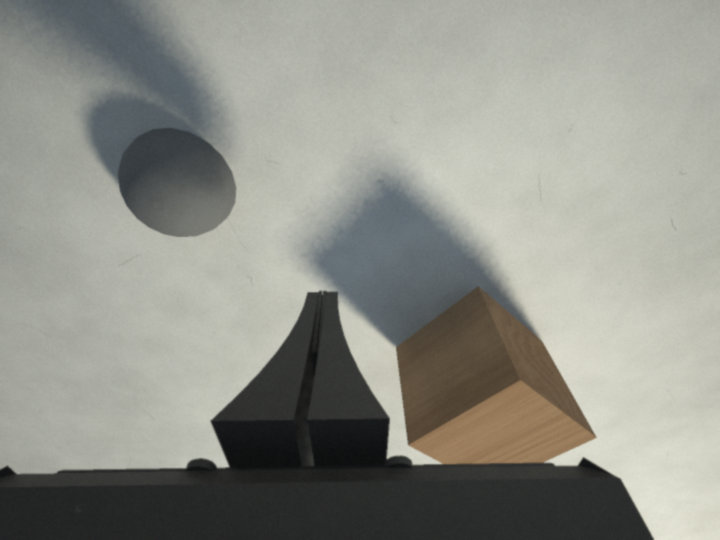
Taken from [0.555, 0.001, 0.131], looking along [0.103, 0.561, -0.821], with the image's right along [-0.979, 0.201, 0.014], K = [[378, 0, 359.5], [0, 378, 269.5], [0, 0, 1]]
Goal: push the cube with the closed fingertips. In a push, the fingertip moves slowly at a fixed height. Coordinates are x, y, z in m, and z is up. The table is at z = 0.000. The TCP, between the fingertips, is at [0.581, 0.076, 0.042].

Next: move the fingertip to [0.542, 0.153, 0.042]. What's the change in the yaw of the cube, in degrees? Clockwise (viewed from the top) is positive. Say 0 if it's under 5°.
-42
